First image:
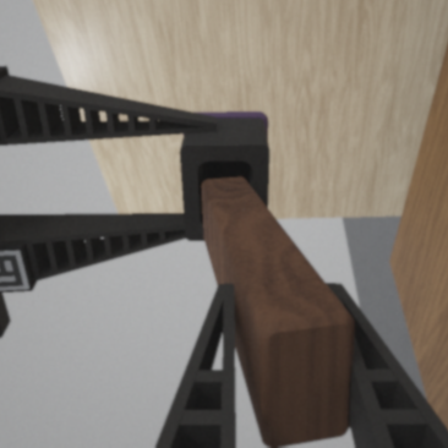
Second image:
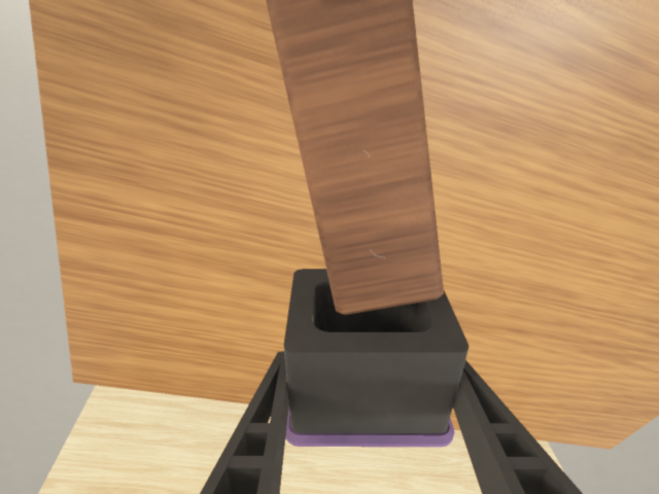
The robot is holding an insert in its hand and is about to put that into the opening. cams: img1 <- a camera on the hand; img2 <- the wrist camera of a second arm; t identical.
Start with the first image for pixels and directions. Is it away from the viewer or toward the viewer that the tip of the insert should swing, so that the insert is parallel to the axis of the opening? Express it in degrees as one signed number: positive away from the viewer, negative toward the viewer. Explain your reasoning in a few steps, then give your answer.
Tip at (224, 209)
50 mm back along its center line: (271, 306)
If it were straight, that would be at (221, 357)
The difference has a component of 43.2 px toward the viewer
At about 4.23 px/mm, that's 43.2 / 4.23 = 10.2 mm
Its rear end leans asin(10.2 / 50) = 12° that way, so its tip points away from the viewer
Answer: -12

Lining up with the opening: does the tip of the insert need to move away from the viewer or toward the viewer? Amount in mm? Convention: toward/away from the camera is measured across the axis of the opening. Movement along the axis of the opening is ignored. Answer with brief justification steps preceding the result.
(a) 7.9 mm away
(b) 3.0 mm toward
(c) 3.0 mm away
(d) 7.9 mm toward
The first image: tip at (224, 209), opening at (225, 195)
The second image: tip at (386, 292), opening at (369, 304)
Let g be the gap along the axis, d the offset away from the first image's camera, and s the offset to the right in the first image
s ≈ -0.1 mm
In the first image it looks 4.0 mm out along the axis: 0.49 g + 0.87 d = 4.0
In the second image it looks 2.4 mm out along the axis: 0.78 g + 0.07 d + 0.63 s = 2.4
Solving: g = 2.9 mm, d = 3.0 mm
Answer: b

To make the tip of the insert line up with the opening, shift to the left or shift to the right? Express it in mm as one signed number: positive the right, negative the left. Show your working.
Tip at (224, 209), opening at (225, 195)
Gap along the axis ≈ 3.0 mm
Pushed straight in, it lands at (224, 204)
Its miss has a component of 0.4 px to the left
Scale that way ≈ 3.46 px/mm
Offset = 0.4 / 3.46 = 0.1 mm
Answer: +0.1

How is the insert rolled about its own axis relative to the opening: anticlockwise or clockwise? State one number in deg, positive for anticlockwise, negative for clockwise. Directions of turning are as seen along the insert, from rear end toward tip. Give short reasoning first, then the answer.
Across its tip, its midline runs from (205, 211) to (243, 208)
Matched to the opening, that would run from (205, 211) to (243, 208)
So it's rolled about 0°
Answer: 0

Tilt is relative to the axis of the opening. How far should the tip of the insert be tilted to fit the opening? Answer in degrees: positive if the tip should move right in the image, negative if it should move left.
+10°

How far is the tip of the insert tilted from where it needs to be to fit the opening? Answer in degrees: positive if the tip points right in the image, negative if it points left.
-10°

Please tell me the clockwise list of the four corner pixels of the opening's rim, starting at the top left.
(197, 161), (252, 160), (251, 227), (200, 228)

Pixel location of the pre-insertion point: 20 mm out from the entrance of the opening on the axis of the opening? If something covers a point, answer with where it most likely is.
(224, 236)

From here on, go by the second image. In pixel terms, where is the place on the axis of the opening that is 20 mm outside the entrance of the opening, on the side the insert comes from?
(376, 210)

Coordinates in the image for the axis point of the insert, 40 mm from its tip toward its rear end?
(347, 62)

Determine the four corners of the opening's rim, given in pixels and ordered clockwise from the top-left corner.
(314, 281), (417, 280), (436, 332), (311, 332)

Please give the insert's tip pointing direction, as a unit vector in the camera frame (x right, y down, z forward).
[0.21, 0.92, 0.34]

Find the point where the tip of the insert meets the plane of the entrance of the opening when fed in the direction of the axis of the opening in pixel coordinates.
(385, 304)

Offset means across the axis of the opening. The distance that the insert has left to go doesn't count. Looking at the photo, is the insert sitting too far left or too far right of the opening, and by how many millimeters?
Too far right, 2.9 mm

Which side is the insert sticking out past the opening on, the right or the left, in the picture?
right
